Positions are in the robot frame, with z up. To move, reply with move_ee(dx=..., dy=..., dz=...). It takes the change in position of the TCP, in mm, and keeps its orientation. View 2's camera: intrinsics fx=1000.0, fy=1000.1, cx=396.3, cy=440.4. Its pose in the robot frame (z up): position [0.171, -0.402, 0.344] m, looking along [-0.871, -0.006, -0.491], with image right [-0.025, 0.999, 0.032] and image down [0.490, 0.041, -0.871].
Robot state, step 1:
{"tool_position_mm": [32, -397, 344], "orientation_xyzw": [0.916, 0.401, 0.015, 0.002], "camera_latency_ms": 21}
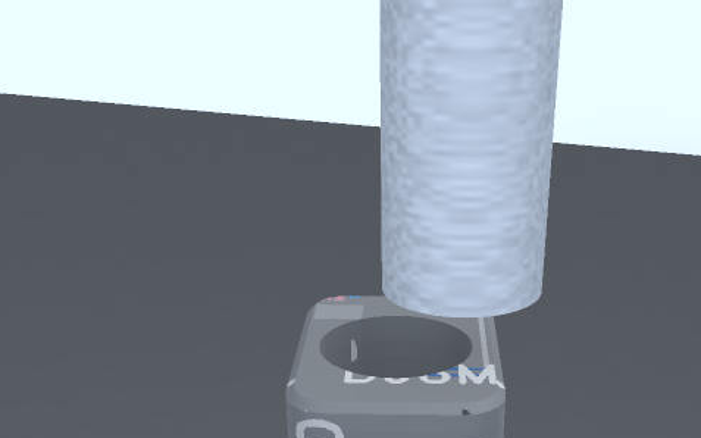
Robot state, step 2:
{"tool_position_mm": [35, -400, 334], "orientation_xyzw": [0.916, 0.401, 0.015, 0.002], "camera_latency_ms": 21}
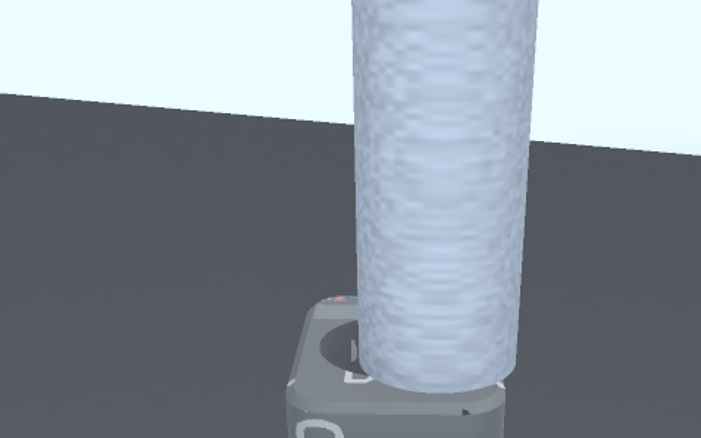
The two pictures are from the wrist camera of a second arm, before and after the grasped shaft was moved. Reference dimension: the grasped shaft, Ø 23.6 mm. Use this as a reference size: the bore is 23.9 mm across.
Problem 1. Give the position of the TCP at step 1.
[32, -397, 344]
